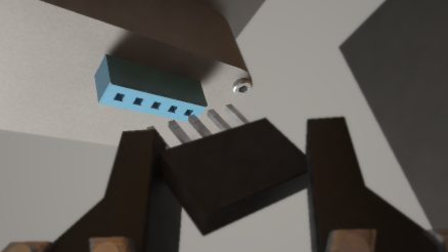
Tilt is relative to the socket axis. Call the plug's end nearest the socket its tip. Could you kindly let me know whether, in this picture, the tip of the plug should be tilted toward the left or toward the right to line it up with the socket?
The tip should be tilted toward the right.
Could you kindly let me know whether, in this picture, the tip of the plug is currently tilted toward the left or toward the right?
The tip is tilted toward the left.
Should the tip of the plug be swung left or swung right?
It should be swung right.
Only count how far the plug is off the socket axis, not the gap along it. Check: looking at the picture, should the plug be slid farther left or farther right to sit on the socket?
Farther left
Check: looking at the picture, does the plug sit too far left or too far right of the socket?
Too far right
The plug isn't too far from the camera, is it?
No, it isn't.
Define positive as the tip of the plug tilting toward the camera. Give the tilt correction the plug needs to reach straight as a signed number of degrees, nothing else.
9
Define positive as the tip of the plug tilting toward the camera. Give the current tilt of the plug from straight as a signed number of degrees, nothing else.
-9
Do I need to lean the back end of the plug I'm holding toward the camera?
No.
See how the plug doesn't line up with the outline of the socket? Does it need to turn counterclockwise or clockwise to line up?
clockwise
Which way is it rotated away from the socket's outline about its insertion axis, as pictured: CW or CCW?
CCW
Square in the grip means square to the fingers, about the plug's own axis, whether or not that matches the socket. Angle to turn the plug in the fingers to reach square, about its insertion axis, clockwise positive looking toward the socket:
-19°
